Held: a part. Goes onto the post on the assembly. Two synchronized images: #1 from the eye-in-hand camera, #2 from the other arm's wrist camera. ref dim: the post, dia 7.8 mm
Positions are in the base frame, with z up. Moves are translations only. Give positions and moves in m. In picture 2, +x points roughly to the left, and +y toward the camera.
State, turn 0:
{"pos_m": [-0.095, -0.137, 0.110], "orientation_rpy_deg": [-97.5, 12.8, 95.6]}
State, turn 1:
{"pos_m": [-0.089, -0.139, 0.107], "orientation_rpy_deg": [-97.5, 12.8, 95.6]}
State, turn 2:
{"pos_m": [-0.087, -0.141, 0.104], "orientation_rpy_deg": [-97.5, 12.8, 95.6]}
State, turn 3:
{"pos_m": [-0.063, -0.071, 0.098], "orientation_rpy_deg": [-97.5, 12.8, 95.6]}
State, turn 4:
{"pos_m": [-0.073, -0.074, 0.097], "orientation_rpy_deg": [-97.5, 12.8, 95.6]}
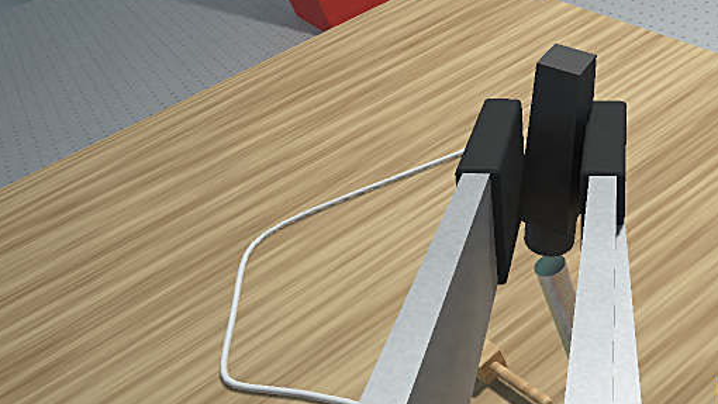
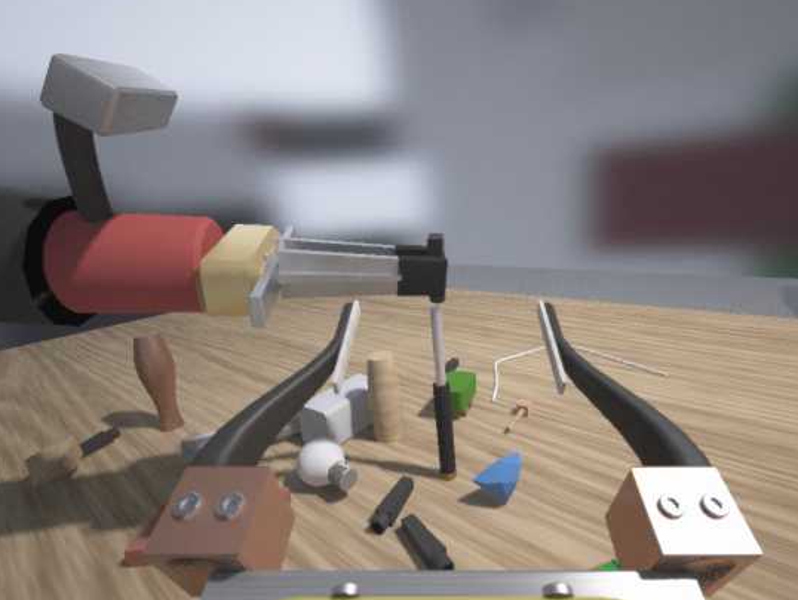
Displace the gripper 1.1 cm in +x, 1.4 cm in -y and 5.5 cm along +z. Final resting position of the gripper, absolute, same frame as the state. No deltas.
[-0.062, -0.088, 0.152]

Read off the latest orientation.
[-97.5, 12.8, 95.6]

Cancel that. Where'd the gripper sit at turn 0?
[-0.095, -0.137, 0.110]
